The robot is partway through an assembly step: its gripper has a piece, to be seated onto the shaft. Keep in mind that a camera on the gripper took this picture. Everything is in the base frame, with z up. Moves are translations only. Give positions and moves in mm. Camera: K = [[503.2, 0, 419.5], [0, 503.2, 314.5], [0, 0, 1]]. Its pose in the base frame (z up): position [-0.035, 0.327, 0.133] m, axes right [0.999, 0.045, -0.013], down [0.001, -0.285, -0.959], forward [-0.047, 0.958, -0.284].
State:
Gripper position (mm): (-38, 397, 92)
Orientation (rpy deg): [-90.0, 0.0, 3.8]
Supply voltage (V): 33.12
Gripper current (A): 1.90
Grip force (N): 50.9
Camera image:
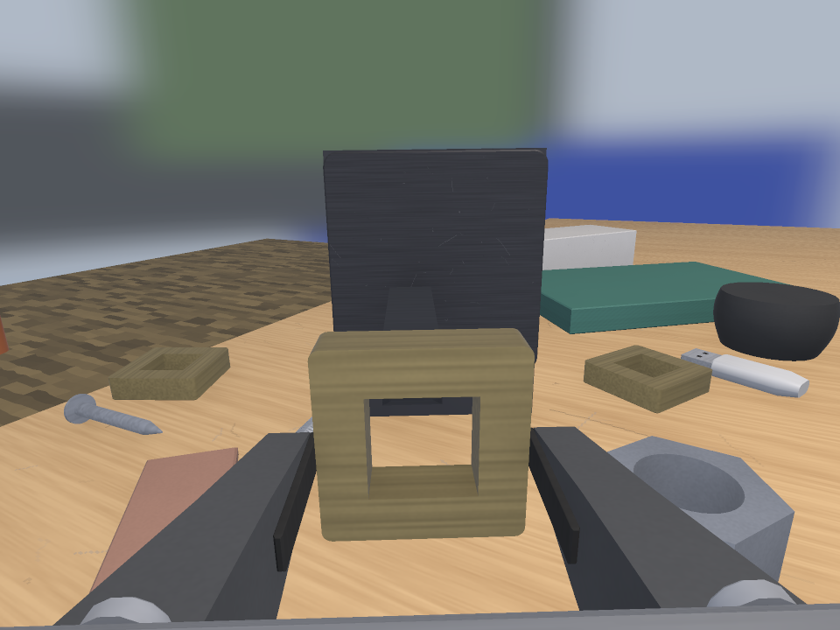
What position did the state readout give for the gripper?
(-38, 397, 92)
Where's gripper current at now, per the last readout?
1.90 A
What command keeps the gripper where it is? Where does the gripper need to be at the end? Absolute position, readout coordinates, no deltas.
(-38, 397, 92)
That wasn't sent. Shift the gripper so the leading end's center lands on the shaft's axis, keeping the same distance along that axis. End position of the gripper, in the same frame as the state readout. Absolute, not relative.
(-39, 397, 92)
